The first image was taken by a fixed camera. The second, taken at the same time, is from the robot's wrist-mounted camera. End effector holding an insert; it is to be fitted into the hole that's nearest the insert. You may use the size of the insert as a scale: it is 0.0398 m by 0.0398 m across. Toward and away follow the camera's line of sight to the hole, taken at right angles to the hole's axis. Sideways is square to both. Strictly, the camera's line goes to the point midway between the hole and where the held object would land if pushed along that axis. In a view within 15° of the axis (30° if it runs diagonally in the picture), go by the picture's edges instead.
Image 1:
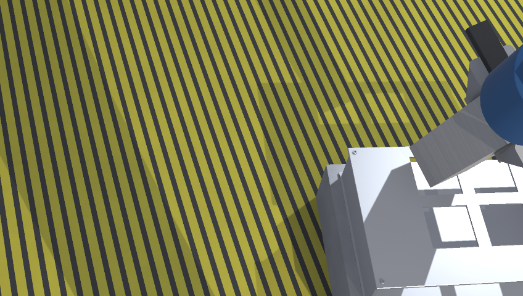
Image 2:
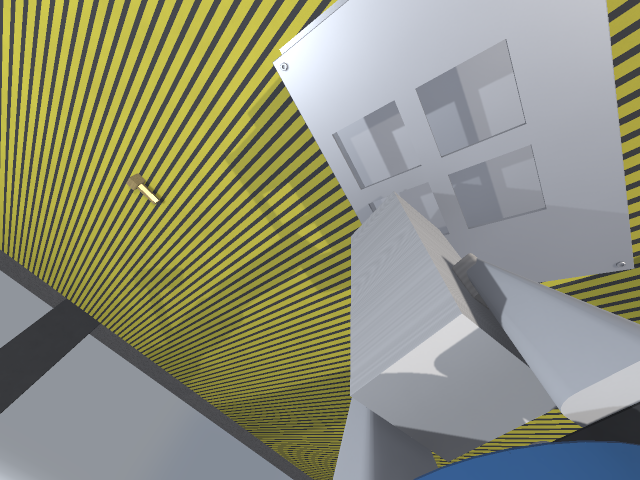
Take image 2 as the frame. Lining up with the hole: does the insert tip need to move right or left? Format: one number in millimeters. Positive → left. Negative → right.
-7.3
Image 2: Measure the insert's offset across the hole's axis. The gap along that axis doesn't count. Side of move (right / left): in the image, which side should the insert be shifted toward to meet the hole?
Right
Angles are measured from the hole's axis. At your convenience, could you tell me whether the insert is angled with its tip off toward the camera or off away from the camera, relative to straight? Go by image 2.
Away
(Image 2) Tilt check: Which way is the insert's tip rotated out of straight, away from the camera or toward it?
The tip is rotated 14° away from the camera.
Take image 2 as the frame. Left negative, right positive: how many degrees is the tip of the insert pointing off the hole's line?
-12°
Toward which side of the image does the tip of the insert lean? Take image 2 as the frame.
Left
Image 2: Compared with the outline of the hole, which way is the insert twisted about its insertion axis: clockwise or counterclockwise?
It's twisted counterclockwise.
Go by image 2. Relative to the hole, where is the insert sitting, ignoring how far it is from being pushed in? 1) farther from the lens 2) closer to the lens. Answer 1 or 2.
1
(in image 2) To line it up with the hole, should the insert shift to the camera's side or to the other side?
the camera's side
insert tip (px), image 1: [437, 159]
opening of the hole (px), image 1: [435, 175]
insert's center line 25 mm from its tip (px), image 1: [451, 150]
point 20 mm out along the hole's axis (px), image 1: [442, 162]
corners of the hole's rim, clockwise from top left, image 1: [409, 156], [451, 155], [463, 193], [419, 195]
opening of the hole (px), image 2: [408, 218]
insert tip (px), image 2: [394, 232]
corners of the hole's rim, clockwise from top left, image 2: [368, 203], [428, 182], [449, 234], [391, 248]
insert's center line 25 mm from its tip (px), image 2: [400, 248]
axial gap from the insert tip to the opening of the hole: 12.8 mm
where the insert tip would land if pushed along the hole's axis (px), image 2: [396, 222]
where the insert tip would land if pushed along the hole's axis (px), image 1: [433, 167]
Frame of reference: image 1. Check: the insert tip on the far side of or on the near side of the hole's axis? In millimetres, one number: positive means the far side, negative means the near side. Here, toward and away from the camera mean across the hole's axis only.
6.7
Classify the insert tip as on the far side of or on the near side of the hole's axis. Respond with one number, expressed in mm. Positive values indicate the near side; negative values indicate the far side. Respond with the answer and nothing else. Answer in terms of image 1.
-6.7
